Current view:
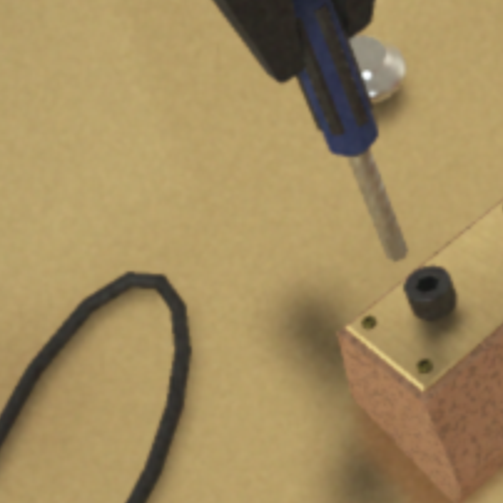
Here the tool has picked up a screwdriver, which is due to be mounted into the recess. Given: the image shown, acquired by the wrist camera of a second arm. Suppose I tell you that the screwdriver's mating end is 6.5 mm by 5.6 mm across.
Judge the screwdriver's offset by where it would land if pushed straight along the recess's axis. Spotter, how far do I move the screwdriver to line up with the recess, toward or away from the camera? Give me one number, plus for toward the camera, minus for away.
+4 mm
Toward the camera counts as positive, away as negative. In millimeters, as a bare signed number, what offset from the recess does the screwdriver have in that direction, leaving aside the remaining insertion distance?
-4
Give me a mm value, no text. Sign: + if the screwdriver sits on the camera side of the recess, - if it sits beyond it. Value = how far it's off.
-4
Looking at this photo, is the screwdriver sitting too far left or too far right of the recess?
It's sitting too far left.
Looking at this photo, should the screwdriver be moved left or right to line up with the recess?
It should be moved right.
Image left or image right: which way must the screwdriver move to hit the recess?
Image right
